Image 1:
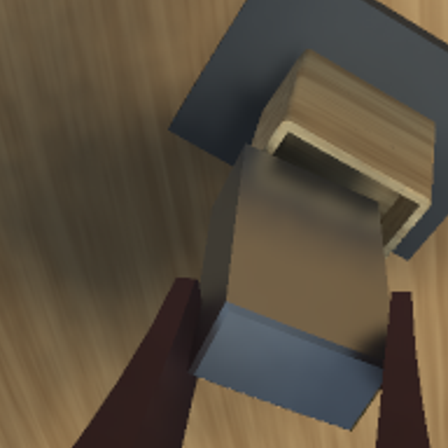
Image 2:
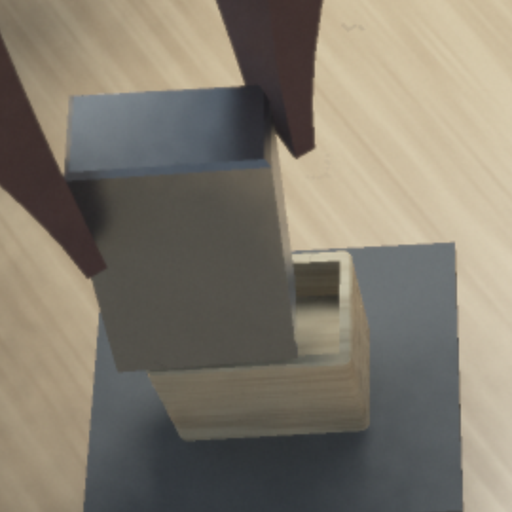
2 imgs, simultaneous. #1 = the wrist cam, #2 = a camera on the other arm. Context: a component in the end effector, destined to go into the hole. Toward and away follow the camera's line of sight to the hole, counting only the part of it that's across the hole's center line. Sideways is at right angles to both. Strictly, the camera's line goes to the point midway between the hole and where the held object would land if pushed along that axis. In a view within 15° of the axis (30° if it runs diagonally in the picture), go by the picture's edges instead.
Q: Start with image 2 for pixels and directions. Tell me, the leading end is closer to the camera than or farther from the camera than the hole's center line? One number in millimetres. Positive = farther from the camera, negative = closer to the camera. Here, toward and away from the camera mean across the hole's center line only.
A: -1
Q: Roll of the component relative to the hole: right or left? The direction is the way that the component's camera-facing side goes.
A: right
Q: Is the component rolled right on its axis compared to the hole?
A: yes
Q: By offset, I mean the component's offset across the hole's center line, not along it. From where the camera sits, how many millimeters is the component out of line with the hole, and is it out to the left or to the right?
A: 6 mm, to the left
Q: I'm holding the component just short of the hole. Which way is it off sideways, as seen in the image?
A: Left.
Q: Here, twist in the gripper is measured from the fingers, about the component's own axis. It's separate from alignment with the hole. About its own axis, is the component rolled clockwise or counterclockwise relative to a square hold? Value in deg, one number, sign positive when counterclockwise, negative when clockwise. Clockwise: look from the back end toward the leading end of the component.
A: -28
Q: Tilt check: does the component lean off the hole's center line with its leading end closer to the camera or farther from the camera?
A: closer
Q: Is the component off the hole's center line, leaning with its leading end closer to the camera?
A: yes
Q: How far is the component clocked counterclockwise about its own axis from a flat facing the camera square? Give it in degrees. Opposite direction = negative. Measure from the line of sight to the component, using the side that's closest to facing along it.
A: -9
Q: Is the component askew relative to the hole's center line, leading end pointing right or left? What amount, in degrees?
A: left, 7 degrees
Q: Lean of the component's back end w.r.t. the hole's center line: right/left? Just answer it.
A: right
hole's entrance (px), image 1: [332, 198]
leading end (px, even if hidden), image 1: [295, 202]
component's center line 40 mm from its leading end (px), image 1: [291, 353]
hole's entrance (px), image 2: [249, 311]
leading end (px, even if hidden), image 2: [208, 327]
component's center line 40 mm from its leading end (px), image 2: [172, 150]
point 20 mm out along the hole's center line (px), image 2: [225, 247]
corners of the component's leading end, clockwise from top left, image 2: [126, 298], [290, 286], [292, 357], [123, 370]
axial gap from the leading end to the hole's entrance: 2 mm
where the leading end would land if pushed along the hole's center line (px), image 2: [211, 333]
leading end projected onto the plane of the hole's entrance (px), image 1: [296, 195]
